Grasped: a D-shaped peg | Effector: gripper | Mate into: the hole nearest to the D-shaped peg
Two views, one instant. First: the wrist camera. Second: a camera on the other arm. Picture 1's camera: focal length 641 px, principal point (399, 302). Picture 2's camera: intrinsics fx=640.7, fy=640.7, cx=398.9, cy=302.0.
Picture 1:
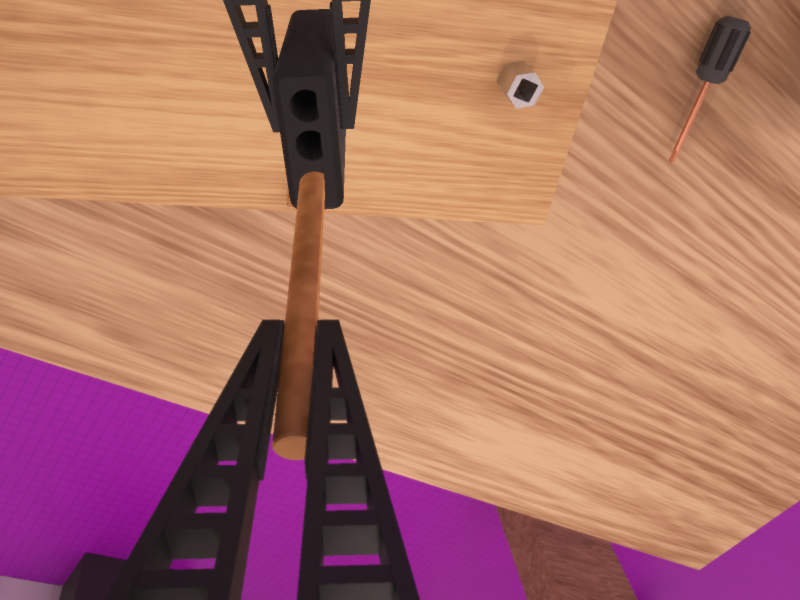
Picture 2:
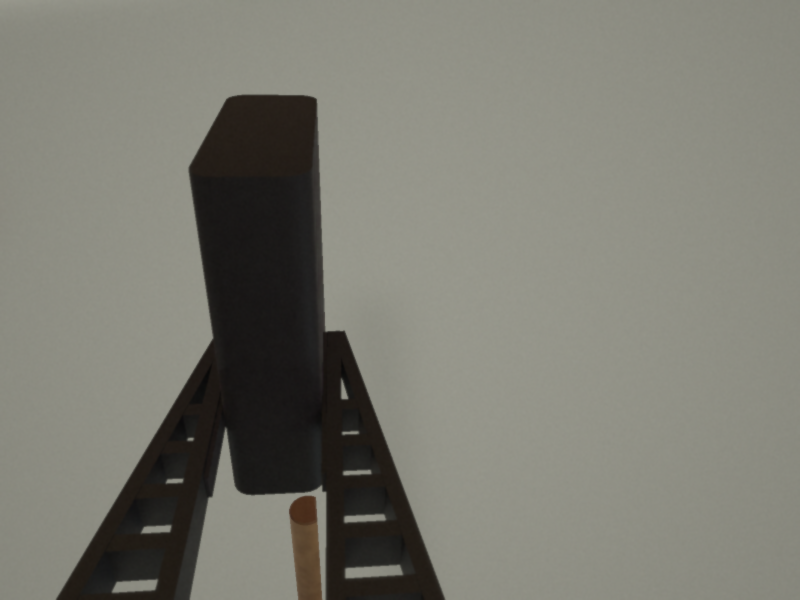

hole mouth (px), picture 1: (311, 145)
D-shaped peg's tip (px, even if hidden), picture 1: (315, 184)
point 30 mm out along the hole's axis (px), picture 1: (305, 194)
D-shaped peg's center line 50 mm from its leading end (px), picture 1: (305, 317)
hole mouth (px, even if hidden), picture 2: (288, 420)
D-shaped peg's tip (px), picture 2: (306, 509)
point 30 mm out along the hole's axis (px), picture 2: (296, 513)
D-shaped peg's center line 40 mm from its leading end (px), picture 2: (313, 596)
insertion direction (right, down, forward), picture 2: [0.03, -0.85, -0.52]
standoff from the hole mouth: 27.0 mm
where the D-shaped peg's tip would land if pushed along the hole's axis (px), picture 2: (301, 423)
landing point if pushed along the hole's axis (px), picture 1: (320, 141)

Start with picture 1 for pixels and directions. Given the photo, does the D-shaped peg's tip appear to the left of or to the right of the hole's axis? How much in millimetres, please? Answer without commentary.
right, 2.4 mm

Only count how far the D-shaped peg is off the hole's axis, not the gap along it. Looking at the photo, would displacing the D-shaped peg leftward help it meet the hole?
Yes

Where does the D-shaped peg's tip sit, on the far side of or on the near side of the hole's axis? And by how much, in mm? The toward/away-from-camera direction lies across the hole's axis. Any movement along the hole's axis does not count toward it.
near side, 1.8 mm

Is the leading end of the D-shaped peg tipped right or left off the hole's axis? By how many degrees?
left, 1°

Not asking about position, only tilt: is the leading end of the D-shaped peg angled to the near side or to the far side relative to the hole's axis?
near side

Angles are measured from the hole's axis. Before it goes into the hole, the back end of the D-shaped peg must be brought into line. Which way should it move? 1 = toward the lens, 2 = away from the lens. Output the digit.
1

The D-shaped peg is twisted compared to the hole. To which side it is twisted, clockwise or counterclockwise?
Clockwise

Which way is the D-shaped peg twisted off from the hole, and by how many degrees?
Clockwise, 4°

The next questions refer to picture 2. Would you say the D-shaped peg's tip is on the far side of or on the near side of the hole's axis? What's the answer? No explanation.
near side

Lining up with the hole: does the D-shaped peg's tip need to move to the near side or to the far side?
far side

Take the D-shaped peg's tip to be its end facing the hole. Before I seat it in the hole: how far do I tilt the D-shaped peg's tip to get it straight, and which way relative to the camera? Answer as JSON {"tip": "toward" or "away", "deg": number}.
{"tip": "away", "deg": 6}

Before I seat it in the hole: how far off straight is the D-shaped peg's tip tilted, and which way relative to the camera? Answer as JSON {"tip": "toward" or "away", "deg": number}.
{"tip": "toward", "deg": 6}
